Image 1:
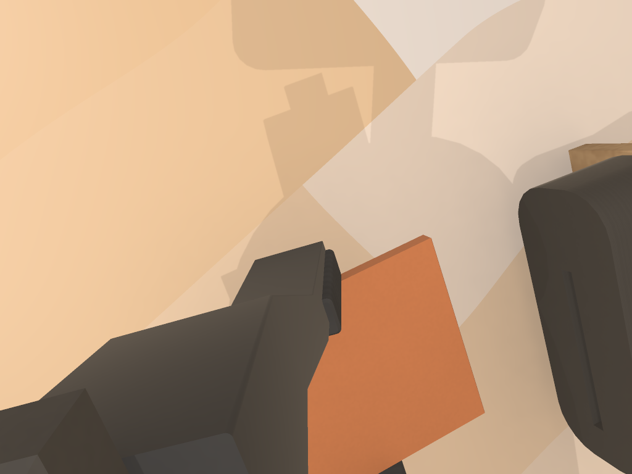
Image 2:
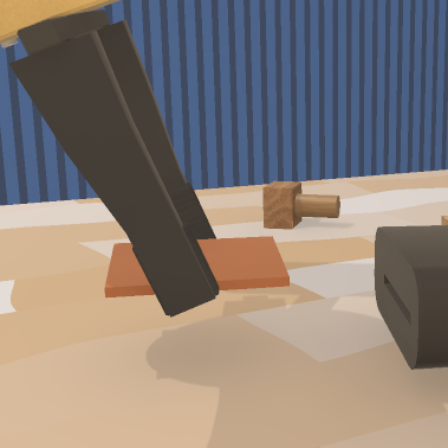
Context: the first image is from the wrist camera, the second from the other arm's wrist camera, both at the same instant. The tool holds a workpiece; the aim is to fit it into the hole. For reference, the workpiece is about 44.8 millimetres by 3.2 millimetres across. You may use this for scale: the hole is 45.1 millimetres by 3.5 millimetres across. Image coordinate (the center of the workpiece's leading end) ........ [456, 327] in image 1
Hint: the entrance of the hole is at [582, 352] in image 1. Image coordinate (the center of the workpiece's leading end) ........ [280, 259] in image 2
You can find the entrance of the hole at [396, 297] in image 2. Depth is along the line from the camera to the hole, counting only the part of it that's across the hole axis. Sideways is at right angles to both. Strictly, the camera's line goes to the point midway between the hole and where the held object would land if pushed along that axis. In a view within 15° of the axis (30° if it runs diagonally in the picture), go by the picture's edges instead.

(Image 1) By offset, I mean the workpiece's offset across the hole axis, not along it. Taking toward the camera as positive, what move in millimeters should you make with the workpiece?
-19.4 mm
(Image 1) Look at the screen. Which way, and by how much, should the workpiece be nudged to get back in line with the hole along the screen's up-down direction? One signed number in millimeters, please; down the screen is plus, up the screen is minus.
+16.9 mm
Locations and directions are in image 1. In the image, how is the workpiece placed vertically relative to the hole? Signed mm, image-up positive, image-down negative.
+16.9 mm
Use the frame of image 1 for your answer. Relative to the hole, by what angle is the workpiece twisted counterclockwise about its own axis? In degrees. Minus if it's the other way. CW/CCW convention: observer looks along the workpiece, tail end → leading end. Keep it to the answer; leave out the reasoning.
-4
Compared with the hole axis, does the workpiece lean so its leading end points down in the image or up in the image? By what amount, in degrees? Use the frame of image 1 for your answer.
4° up
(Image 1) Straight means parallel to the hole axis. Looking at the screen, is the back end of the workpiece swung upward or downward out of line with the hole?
downward
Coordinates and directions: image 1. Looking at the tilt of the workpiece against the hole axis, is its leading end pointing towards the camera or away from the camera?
Towards
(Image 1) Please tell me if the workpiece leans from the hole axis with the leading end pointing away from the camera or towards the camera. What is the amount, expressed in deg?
2° towards
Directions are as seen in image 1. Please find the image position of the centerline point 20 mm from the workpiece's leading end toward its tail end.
[376, 369]
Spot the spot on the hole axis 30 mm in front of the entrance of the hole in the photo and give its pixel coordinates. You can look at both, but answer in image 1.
[483, 399]
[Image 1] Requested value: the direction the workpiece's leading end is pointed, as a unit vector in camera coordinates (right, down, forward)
[0.89, -0.41, 0.21]
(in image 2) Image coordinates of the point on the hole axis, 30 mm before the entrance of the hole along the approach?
[303, 301]
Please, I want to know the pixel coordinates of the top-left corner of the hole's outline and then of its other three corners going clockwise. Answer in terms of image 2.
[384, 273], [410, 314], [410, 325], [384, 283]
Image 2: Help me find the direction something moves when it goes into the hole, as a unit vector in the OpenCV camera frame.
[0.98, -0.03, 0.20]
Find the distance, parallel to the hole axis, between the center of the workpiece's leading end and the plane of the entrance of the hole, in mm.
35.7 mm
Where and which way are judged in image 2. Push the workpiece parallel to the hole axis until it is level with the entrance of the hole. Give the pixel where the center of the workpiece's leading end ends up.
[383, 256]
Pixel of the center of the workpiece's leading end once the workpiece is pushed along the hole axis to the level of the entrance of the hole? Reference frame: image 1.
[587, 269]
